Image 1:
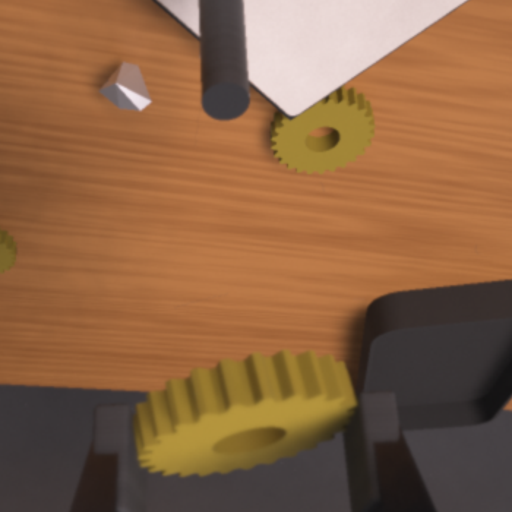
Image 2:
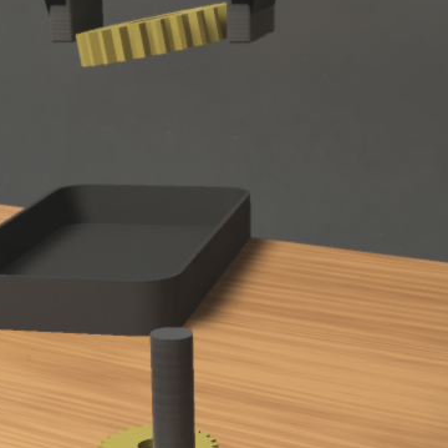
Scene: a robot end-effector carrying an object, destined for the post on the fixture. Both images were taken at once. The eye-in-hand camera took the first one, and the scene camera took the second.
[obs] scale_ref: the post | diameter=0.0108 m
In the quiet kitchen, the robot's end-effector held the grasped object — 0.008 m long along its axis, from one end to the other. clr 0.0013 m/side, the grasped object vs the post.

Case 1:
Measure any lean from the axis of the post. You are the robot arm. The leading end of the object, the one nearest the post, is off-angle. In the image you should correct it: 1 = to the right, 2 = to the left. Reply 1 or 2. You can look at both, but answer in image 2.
2
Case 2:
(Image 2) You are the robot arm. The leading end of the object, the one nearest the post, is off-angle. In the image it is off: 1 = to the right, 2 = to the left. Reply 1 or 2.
1
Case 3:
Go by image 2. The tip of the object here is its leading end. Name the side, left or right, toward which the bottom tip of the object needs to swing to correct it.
left
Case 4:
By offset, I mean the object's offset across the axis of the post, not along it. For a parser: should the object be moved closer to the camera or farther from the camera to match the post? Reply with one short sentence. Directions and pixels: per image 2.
It should be moved farther from the camera.
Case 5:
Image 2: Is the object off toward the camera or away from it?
toward
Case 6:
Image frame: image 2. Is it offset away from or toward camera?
Toward
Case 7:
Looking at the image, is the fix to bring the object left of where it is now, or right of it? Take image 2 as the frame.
The fix is to bring it right.
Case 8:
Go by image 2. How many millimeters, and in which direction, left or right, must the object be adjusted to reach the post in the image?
0.6 mm, right
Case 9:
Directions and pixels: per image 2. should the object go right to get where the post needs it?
yes
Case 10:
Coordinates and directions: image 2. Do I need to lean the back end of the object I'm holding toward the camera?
Yes.
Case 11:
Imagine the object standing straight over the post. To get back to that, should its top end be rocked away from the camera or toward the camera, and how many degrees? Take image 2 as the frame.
Toward the camera, 2.9 degrees.
